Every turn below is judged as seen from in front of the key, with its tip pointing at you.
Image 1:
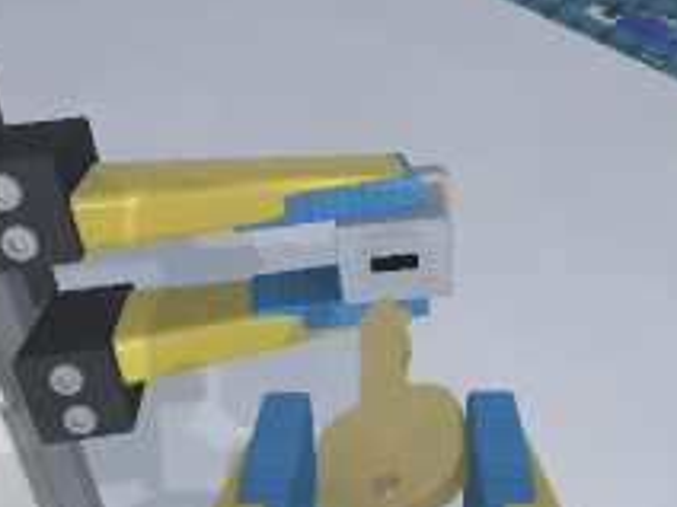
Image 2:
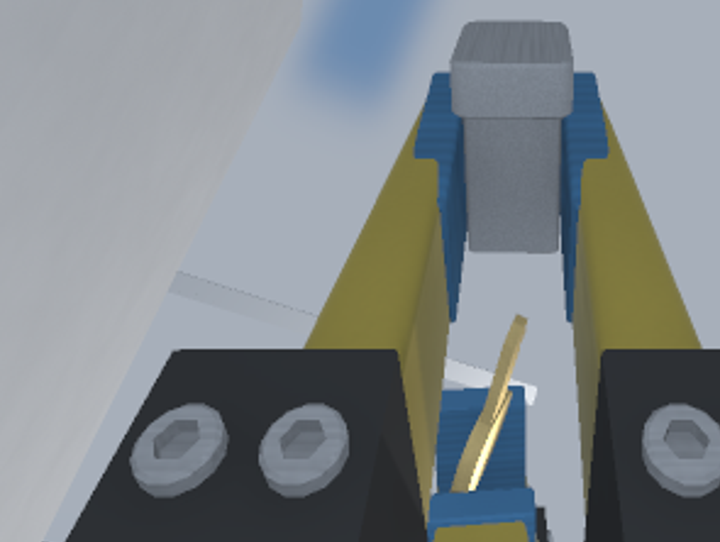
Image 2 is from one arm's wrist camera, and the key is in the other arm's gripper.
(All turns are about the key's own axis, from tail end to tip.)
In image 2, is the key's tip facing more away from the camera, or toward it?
Toward

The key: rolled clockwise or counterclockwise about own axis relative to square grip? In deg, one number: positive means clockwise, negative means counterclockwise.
24
